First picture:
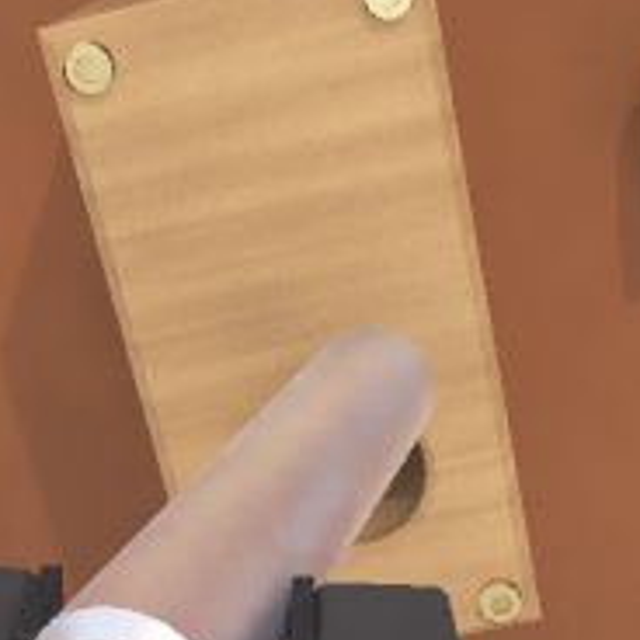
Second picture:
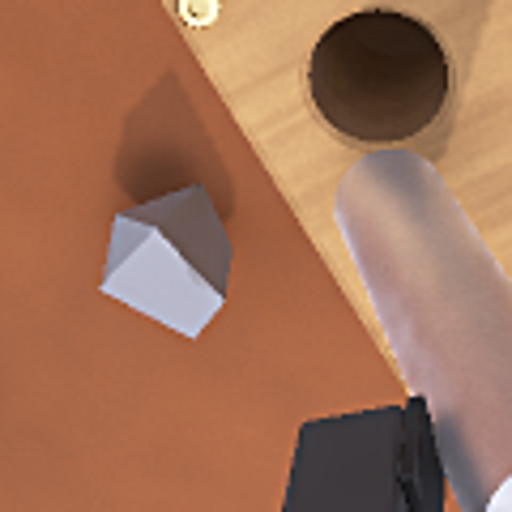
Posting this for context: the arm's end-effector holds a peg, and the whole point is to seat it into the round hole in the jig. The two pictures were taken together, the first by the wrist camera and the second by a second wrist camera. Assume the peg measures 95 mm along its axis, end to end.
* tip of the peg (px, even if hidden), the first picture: (375, 386)
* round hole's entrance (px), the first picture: (352, 479)
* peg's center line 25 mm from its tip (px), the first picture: (330, 442)
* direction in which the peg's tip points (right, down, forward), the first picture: [0.27, -0.41, 0.87]
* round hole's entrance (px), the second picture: (377, 79)
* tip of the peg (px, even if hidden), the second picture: (388, 198)
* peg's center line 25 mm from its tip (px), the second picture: (421, 259)
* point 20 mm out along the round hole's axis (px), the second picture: (365, 123)
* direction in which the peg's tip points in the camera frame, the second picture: [-0.20, -0.45, 0.87]
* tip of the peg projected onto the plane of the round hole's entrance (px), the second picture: (392, 179)
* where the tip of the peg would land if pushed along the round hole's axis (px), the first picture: (372, 369)
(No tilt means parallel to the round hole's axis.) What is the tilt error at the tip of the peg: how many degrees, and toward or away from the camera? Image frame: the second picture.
6° away from the camera
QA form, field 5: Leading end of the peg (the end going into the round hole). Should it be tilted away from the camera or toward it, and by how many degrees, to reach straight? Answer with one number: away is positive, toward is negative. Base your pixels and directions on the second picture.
-6°
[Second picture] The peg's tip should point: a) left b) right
b
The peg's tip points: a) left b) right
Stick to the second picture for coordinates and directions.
a
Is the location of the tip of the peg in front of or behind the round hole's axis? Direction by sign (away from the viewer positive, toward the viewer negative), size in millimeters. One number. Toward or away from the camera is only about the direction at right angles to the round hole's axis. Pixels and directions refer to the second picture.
+15
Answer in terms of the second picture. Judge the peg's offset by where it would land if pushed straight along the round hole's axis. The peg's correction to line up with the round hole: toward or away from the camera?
Toward
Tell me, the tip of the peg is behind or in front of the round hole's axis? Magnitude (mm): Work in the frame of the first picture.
15 mm in front
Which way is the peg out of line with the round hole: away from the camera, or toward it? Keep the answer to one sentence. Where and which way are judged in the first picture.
It is out of line toward the camera.
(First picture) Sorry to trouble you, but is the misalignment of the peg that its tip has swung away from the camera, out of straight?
Yes
